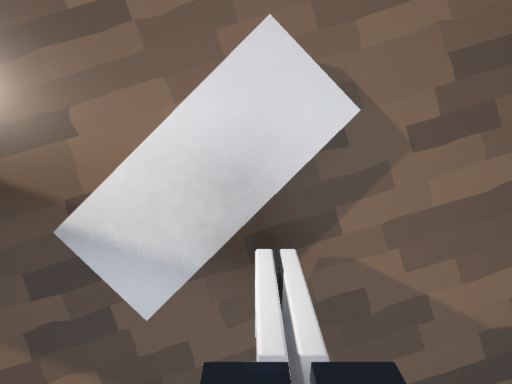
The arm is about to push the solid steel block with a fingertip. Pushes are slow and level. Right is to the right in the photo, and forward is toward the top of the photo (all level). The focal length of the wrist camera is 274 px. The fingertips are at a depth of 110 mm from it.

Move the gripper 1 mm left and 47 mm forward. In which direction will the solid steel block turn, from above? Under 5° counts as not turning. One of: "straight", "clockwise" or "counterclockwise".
counterclockwise
